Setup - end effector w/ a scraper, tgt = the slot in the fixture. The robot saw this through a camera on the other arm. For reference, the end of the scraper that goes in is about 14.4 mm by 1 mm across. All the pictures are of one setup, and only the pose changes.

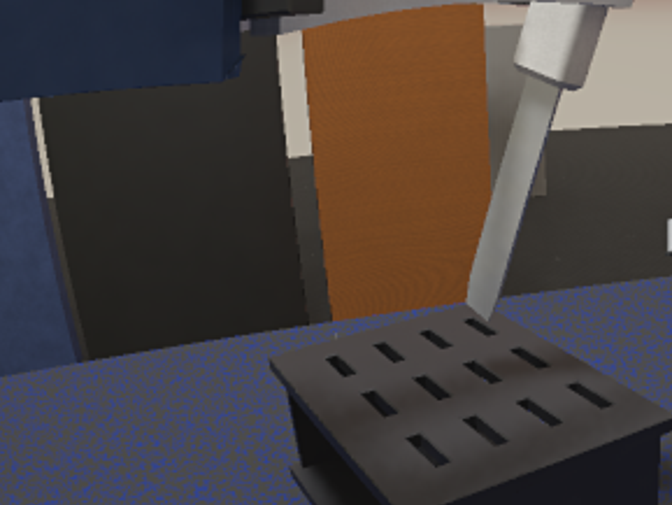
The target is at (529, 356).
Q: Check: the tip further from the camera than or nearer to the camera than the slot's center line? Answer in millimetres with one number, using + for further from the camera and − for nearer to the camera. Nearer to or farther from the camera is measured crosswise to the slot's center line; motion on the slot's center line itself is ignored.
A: -7.8
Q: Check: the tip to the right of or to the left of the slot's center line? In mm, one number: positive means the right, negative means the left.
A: -14.4
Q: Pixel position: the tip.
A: (477, 312)

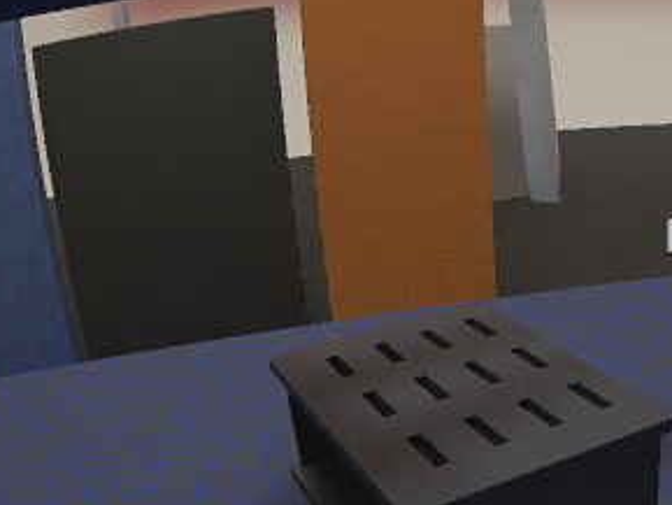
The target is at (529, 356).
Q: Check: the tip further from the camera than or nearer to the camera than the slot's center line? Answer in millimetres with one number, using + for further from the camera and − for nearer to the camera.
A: 4.2
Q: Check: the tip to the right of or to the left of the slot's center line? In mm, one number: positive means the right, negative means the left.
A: 6.3
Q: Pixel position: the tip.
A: (545, 201)

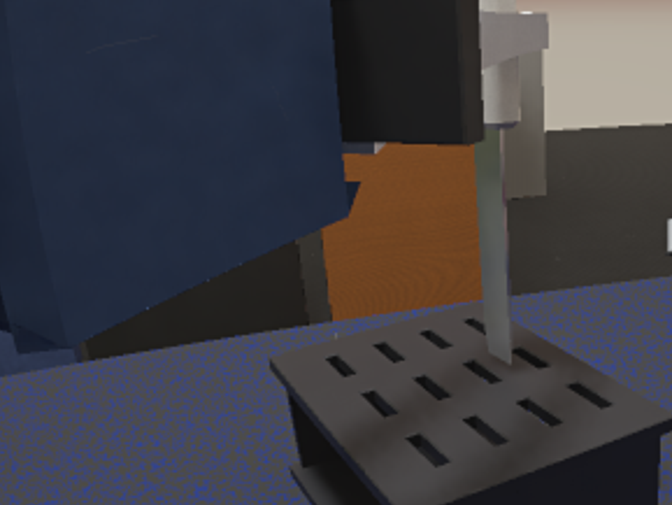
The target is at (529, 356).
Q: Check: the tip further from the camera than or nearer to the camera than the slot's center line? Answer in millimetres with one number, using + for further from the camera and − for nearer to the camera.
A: -5.0
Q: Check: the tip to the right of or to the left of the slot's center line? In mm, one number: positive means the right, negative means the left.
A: -8.8
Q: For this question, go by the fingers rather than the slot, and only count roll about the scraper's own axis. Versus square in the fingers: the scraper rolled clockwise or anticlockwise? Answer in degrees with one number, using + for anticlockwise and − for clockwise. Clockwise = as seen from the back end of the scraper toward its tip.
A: -30.0
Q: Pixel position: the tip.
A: (499, 358)

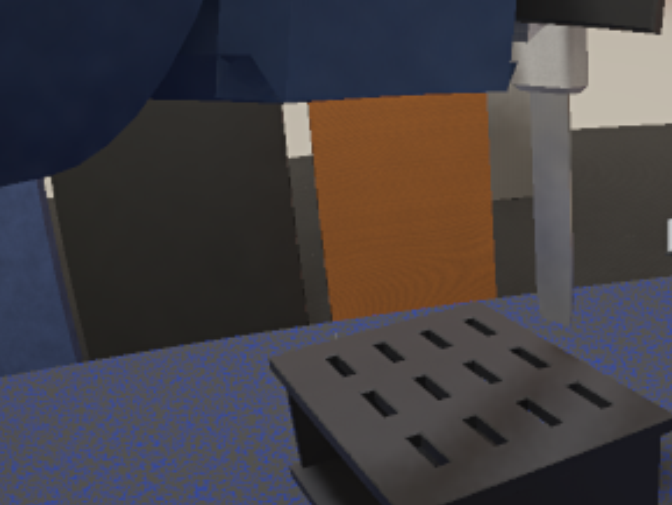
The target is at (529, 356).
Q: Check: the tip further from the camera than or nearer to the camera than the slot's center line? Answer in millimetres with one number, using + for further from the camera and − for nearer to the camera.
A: -0.4
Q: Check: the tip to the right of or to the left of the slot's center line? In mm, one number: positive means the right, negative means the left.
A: 8.1
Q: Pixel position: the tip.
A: (555, 322)

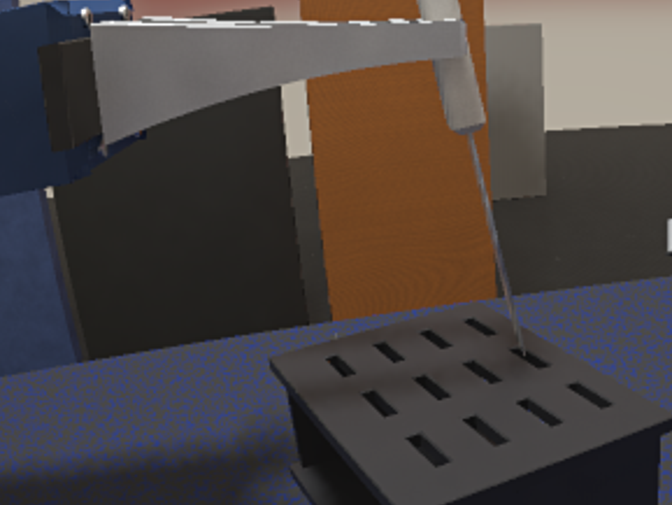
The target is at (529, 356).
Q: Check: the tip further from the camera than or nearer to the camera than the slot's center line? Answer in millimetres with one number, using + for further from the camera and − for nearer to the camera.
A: 1.1
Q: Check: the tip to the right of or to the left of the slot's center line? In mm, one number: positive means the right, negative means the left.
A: -2.2
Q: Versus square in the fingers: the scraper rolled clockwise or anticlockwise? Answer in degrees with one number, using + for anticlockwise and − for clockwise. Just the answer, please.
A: 0.3
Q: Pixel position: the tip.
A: (521, 349)

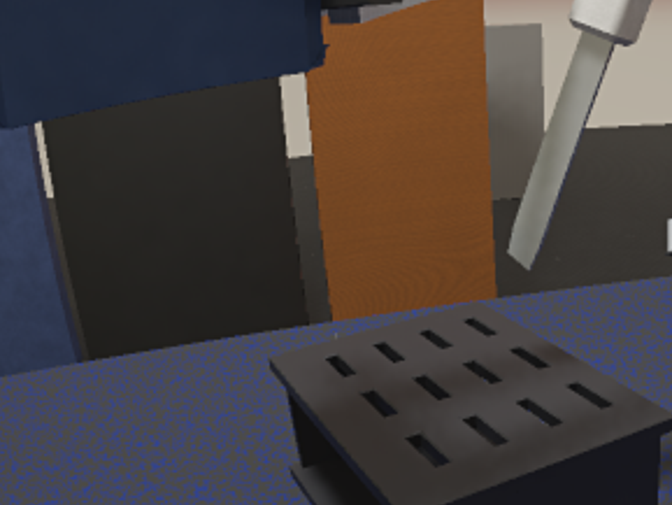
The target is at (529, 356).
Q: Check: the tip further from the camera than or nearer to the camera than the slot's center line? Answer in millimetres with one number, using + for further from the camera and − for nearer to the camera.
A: -0.3
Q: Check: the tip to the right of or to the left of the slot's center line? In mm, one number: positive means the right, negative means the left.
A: -2.0
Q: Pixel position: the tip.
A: (518, 261)

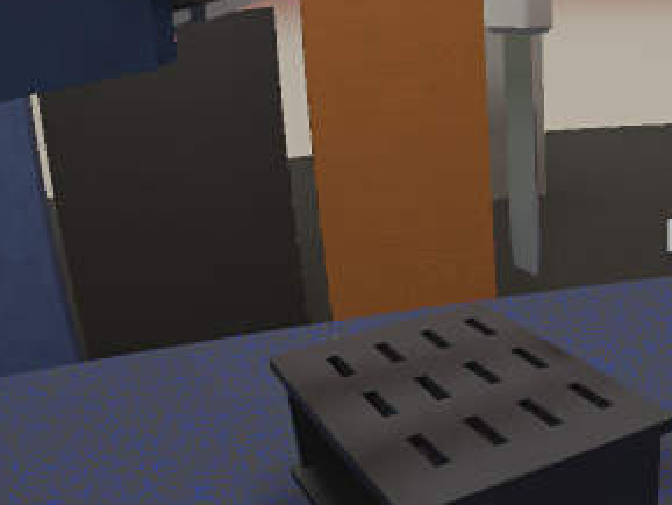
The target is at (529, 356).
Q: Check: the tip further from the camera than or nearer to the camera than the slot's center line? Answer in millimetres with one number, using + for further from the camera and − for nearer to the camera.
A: 0.0
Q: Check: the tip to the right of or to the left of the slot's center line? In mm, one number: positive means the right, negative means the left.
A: 0.0
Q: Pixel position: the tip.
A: (526, 270)

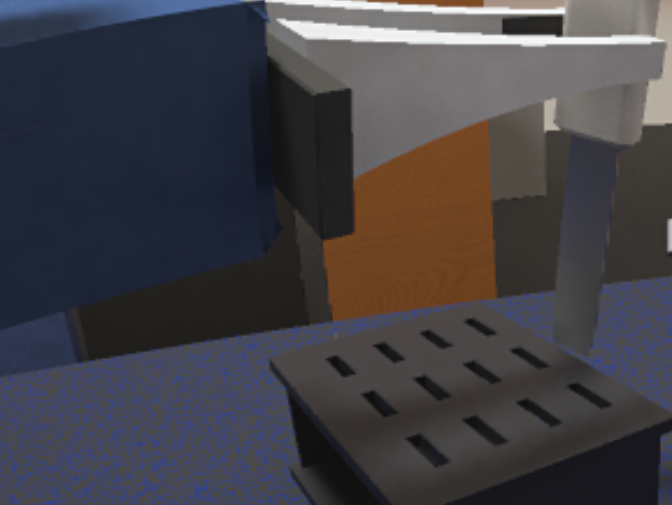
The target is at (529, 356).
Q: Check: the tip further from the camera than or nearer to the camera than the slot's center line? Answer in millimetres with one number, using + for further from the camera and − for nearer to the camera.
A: 1.7
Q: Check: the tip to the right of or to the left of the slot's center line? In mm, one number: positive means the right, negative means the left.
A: 12.5
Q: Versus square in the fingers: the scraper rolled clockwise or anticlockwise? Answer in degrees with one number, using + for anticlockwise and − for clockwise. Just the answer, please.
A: 23.3
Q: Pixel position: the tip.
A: (570, 349)
